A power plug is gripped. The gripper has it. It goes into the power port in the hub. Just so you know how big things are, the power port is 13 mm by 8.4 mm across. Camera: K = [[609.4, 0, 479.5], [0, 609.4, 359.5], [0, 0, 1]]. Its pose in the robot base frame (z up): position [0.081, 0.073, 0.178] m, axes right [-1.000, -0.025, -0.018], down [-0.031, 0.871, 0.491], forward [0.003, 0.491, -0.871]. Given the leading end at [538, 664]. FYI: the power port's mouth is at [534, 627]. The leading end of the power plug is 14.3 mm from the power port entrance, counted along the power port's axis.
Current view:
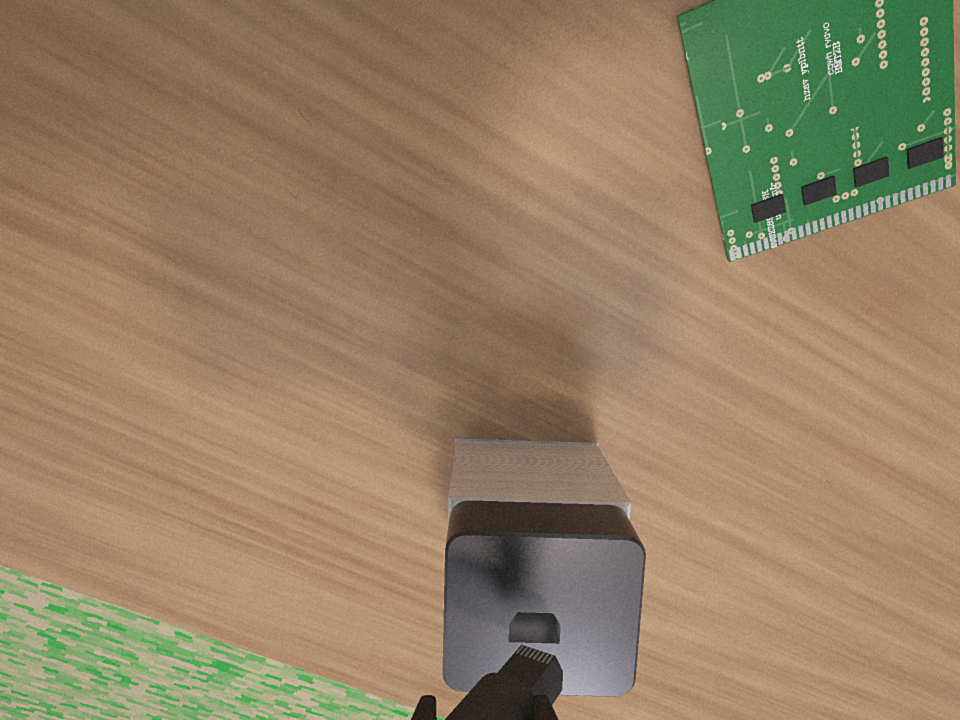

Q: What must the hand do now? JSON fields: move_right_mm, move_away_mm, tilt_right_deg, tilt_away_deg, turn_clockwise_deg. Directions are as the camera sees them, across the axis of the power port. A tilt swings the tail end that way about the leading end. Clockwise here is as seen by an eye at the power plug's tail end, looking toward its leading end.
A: {"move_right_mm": 0.3, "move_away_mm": 0.3, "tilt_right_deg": 29, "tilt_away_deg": 7, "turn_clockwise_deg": 2}
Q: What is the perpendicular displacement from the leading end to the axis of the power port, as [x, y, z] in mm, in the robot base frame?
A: [-0.3, 0.2, 0.1]
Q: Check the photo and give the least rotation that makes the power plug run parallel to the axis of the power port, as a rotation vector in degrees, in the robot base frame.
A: [-2, -28, -10]
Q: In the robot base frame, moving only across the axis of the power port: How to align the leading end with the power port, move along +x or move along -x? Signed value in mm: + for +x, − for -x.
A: 0
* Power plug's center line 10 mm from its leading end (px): [519, 689]
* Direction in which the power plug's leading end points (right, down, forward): [0.50, -0.11, 0.86]
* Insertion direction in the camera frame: [0.01, -0.17, 0.98]
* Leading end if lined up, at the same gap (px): [539, 665]
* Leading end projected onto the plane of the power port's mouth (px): [533, 627]
